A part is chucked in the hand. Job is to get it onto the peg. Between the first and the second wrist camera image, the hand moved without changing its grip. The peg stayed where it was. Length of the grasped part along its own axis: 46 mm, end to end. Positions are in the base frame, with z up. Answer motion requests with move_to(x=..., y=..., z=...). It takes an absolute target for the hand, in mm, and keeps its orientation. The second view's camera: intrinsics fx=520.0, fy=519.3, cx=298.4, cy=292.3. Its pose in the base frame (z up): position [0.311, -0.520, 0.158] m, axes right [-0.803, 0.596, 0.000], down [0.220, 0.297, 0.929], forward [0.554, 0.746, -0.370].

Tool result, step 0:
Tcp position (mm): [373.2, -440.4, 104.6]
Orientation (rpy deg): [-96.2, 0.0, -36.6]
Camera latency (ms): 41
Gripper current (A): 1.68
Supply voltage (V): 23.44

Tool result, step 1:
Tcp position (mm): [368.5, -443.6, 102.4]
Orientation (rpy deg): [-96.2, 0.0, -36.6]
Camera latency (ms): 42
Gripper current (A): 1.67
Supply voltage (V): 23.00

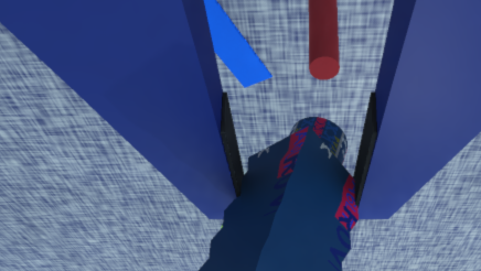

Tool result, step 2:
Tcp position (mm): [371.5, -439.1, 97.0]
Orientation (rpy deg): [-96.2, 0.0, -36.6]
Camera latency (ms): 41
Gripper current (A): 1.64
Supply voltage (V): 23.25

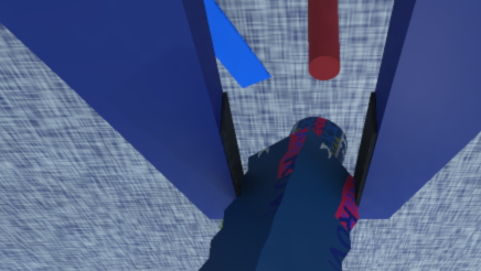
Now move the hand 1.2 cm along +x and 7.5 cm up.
move_to(x=383.5, y=-439.1, z=172.0)
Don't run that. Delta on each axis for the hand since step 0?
[-1.7, 1.3, -7.6]
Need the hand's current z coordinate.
97.0 mm
